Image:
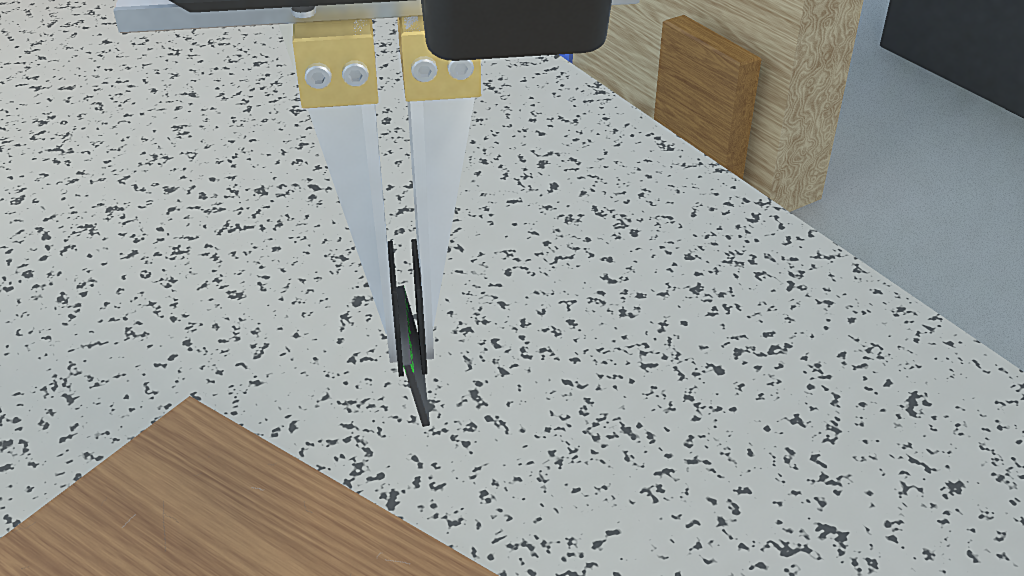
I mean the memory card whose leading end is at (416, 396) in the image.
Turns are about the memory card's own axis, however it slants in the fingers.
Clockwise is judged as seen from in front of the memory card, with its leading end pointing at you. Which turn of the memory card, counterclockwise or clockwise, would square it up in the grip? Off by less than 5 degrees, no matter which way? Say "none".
Clockwise
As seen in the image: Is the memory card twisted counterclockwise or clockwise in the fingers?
Counterclockwise
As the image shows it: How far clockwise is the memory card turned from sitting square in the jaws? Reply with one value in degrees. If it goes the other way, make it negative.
-9
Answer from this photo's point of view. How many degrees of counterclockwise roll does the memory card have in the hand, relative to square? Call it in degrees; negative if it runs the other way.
9
